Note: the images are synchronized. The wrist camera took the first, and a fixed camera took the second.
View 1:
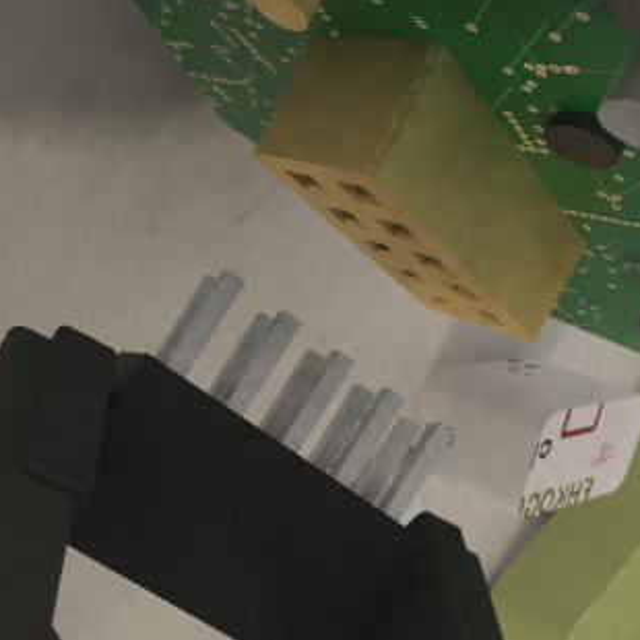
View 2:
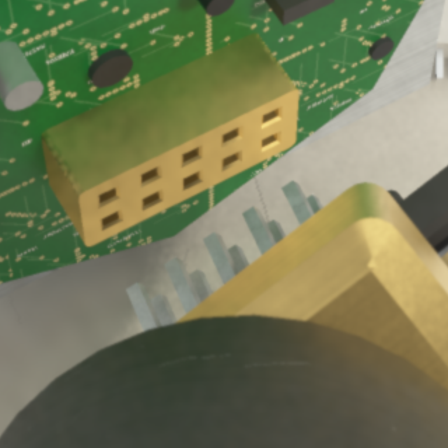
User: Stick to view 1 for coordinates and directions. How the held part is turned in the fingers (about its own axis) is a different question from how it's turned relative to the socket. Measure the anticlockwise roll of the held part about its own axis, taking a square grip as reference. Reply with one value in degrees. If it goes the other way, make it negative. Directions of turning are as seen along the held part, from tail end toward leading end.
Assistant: 2.3
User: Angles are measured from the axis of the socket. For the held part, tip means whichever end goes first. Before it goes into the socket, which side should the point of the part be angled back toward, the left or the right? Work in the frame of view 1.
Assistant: It should be angled back toward the left.
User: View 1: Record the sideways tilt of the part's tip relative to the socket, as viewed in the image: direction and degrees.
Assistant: Right, 4.4°
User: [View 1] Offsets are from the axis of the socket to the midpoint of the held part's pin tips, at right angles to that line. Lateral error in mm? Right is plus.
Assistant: -2 mm
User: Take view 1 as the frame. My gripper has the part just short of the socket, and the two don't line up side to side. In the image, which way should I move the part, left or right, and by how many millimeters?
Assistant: Right, 2 mm
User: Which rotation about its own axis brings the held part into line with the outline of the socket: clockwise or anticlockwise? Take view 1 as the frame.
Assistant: clockwise
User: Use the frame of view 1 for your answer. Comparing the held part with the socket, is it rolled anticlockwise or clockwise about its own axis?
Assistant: anticlockwise
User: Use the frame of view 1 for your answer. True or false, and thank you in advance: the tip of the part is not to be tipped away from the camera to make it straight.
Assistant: True
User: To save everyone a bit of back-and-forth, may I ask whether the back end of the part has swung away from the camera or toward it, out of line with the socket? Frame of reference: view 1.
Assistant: Toward
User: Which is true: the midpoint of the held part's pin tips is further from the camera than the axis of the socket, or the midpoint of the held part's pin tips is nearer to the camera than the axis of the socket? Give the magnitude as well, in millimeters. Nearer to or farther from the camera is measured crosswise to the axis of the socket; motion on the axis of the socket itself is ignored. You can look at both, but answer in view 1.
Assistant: 1 mm nearer
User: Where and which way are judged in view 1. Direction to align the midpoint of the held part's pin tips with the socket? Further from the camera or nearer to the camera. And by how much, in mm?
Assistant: 1 mm further
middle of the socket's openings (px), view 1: [405, 255]
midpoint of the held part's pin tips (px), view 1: [329, 355]
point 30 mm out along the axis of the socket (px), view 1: [290, 473]
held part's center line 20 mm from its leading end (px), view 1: [242, 494]
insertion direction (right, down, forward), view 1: [0.46, -0.88, -0.08]
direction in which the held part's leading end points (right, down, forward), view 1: [0.53, -0.85, 0.02]
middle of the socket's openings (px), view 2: [192, 168]
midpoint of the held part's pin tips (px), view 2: [222, 243]
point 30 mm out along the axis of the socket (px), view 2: [281, 303]
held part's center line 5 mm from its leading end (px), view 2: [233, 267]
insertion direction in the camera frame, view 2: [-0.52, -0.72, 0.46]
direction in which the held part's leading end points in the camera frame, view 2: [-0.40, -0.77, 0.50]
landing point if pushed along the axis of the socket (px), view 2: [179, 177]
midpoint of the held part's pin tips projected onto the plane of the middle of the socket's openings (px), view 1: [388, 244]
